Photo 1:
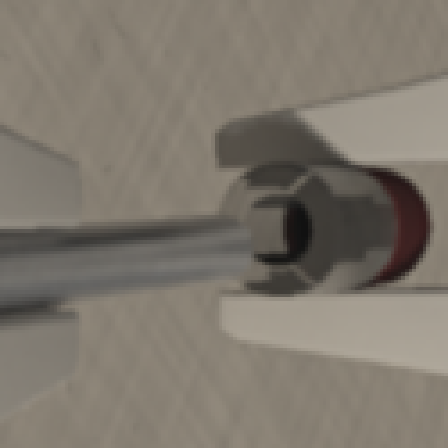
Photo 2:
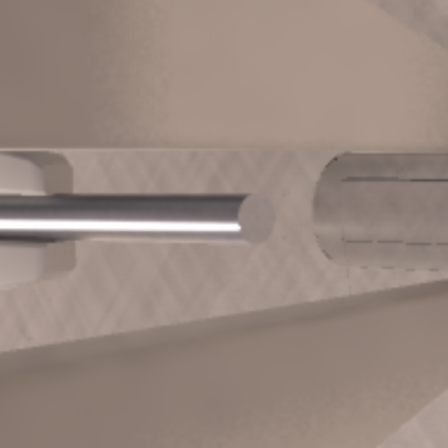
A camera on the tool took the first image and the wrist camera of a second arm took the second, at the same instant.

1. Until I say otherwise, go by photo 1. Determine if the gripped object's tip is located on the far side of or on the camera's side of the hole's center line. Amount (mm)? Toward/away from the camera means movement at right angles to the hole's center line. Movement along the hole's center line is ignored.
0.4 mm to the far side
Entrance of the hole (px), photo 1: [277, 230]
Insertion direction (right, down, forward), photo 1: [0.37, -0.03, 0.93]
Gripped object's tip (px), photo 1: [221, 247]
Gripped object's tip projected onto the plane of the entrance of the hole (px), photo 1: [273, 244]
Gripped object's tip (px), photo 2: [256, 218]
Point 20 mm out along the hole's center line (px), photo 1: [184, 234]
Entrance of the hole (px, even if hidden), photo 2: [348, 209]
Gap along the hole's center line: 11.7 mm
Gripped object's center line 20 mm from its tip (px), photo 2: [114, 217]
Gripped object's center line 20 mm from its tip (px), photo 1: [110, 259]
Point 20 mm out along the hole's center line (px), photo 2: [191, 205]
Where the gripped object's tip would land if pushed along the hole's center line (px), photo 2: [351, 221]

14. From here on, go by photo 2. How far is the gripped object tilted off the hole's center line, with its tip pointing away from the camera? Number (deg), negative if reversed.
-1
